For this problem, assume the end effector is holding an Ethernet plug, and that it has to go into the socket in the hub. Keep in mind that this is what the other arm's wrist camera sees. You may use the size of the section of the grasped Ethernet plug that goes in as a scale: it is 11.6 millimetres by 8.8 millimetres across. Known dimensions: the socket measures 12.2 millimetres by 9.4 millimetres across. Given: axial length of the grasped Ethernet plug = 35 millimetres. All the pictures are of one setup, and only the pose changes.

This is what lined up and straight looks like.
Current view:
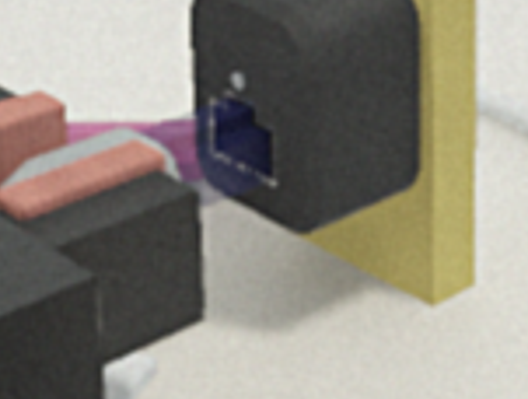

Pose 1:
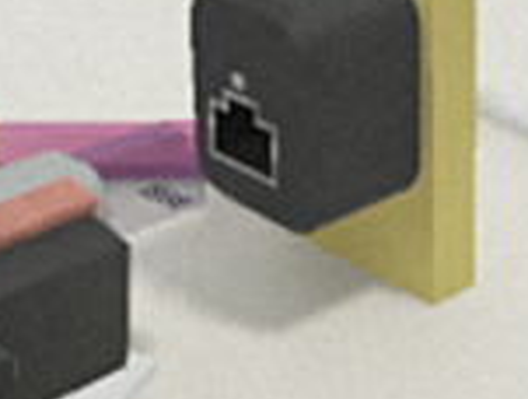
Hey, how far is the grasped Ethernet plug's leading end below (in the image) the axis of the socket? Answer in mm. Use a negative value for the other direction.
0.0
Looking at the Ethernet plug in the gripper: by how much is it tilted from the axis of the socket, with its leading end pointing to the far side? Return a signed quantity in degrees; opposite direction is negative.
0.7
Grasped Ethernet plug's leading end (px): (177, 167)
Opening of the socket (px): (242, 141)
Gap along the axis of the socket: 10.6 mm

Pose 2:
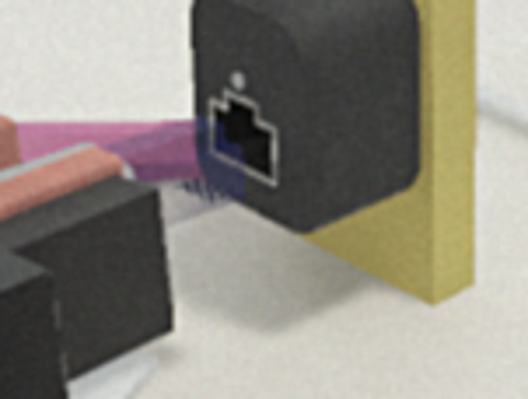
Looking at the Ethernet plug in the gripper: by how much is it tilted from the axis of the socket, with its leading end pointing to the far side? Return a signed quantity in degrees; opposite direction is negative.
-3.3
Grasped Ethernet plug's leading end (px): (217, 160)
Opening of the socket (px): (242, 141)
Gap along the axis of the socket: 8.9 mm

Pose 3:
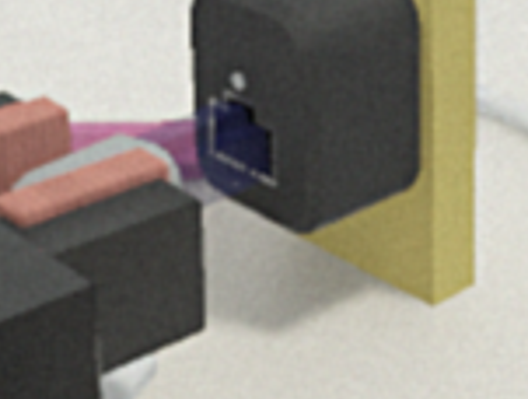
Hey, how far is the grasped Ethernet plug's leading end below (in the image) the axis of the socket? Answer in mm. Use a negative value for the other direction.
-0.1
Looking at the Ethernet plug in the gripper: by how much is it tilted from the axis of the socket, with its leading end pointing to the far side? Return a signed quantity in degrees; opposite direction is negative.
1.4
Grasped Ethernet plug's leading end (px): (239, 142)
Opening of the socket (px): (242, 141)
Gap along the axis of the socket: 0.5 mm

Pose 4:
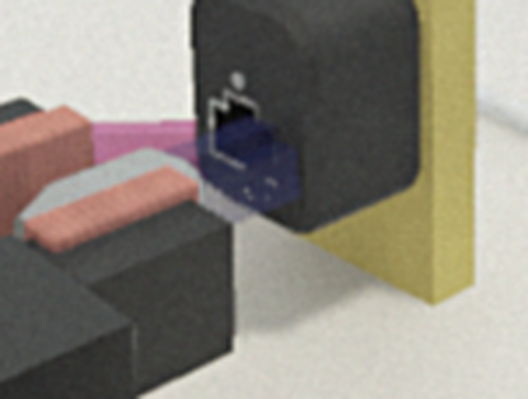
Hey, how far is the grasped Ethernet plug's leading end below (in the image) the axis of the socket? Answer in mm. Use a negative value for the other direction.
3.5
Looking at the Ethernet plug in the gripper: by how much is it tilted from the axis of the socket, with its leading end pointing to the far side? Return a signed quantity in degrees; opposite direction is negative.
0.0
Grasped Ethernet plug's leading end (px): (269, 161)
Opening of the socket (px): (242, 141)
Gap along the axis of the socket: 0.1 mm

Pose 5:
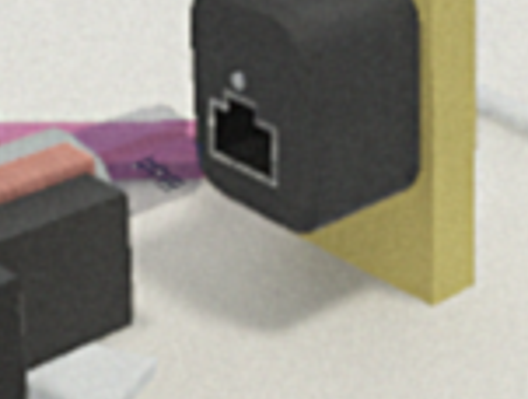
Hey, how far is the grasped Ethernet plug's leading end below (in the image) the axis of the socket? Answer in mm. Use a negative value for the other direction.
-2.5
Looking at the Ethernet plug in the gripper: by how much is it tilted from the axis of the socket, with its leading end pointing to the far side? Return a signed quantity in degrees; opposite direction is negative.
1.6
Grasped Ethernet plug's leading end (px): (174, 147)
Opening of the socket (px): (242, 141)
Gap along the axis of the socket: 7.6 mm

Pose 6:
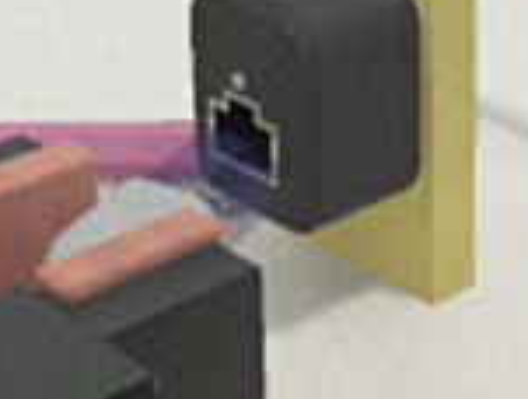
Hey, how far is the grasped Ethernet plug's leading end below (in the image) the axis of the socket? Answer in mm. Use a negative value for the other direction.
3.4
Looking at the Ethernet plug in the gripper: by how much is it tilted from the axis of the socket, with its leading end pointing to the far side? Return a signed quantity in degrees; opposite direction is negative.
19.4
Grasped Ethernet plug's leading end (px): (230, 176)
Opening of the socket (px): (242, 141)
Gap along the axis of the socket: 8.9 mm

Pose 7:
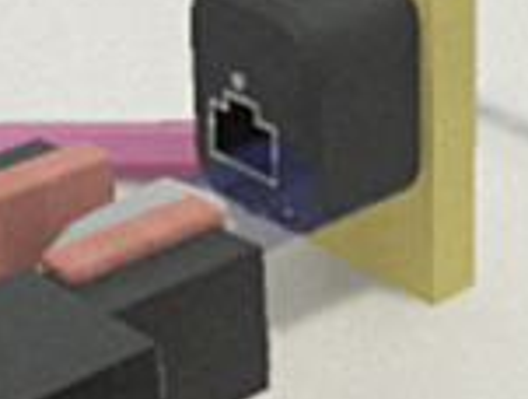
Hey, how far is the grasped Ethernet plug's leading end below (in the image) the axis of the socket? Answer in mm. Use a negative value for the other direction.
6.8
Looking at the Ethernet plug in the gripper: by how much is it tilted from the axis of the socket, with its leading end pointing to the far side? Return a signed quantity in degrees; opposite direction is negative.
3.9
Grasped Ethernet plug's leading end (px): (286, 183)
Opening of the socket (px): (242, 141)
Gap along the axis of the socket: 4.3 mm
